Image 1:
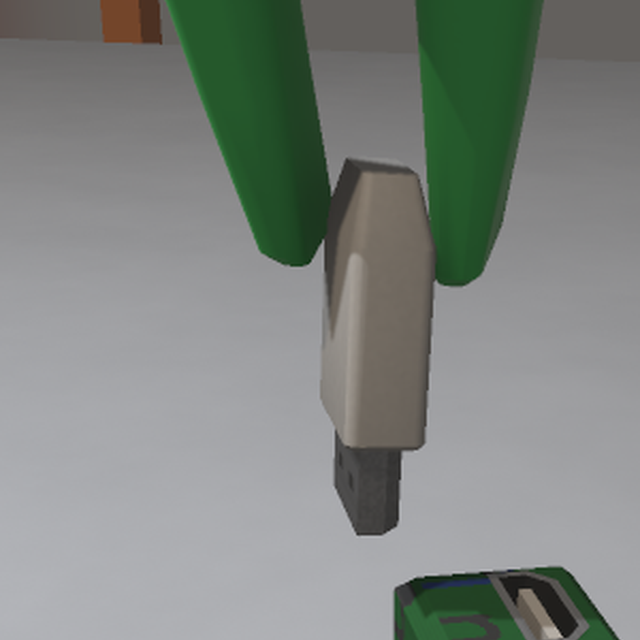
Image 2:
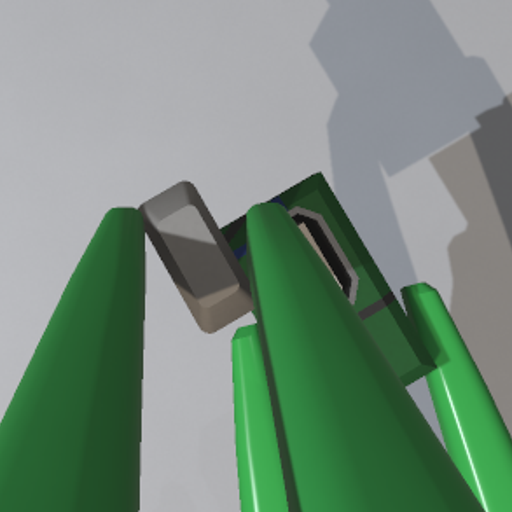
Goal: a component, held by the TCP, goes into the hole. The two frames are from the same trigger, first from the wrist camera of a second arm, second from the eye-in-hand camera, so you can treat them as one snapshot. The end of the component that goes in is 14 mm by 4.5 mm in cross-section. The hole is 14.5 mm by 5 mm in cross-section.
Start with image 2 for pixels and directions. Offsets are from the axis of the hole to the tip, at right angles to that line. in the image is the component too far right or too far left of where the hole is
too far left
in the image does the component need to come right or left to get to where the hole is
right
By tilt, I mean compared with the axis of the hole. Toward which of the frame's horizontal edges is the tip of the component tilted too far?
Toward the bottom edge
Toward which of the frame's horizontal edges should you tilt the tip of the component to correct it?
Toward the top edge
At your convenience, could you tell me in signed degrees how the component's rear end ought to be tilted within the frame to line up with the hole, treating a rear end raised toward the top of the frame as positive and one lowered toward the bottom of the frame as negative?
-2°
